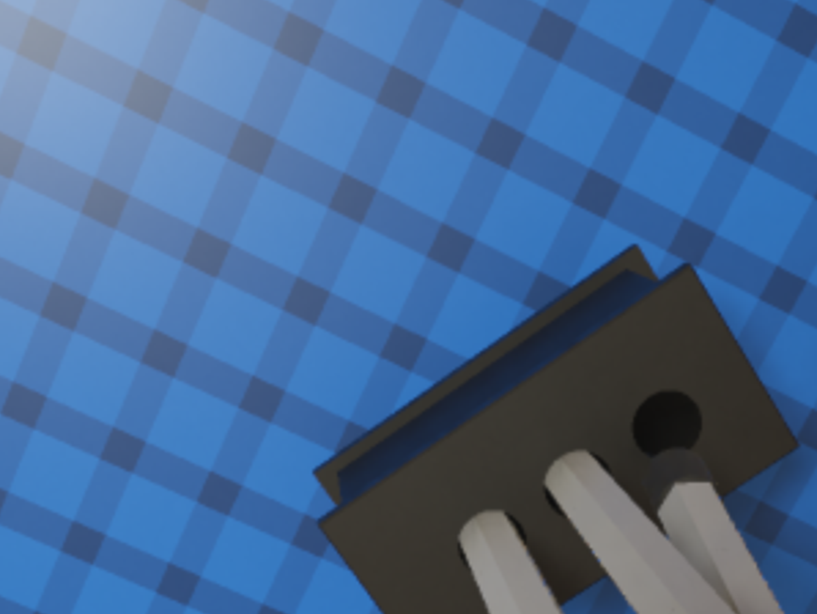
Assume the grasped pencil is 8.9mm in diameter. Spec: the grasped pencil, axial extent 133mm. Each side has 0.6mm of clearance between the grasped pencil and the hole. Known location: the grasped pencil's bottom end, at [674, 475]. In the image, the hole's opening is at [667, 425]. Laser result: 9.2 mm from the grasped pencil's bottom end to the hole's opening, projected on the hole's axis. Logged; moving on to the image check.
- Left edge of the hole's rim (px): [632, 425]
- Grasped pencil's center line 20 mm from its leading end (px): [700, 529]
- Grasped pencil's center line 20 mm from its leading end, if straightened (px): [710, 509]
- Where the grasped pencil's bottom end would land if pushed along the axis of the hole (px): [659, 462]
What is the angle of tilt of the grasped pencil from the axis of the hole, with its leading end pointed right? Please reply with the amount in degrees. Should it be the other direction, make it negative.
3
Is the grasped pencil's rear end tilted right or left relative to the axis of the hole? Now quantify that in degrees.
3 degrees left
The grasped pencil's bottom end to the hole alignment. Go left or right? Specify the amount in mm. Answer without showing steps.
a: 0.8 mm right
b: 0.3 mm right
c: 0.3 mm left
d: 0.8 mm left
a
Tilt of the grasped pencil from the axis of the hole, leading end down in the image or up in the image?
Up
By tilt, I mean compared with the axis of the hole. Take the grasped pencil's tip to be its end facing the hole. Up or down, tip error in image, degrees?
Up 8°
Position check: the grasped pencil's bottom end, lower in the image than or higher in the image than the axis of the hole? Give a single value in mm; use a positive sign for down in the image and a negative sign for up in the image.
5.4
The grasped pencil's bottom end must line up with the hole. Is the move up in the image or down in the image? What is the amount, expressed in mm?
5.4 mm up
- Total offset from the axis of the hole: 5.5 mm
